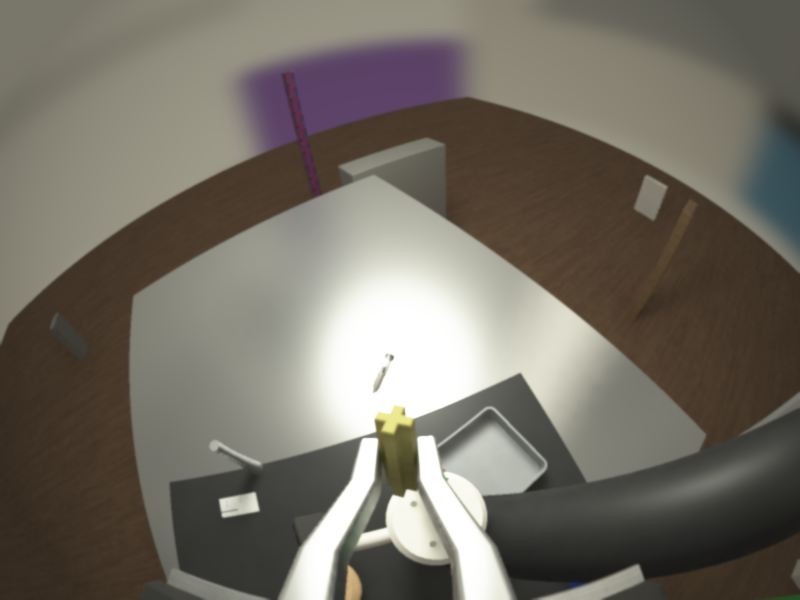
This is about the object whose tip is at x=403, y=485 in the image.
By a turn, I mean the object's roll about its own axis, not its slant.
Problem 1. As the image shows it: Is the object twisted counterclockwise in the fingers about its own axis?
No
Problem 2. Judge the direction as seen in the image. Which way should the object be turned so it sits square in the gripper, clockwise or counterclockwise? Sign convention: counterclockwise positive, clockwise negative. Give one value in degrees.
17
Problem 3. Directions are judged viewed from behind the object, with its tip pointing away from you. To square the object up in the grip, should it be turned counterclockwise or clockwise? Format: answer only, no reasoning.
Counterclockwise
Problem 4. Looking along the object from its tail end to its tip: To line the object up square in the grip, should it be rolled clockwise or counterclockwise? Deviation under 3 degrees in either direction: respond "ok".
Counterclockwise
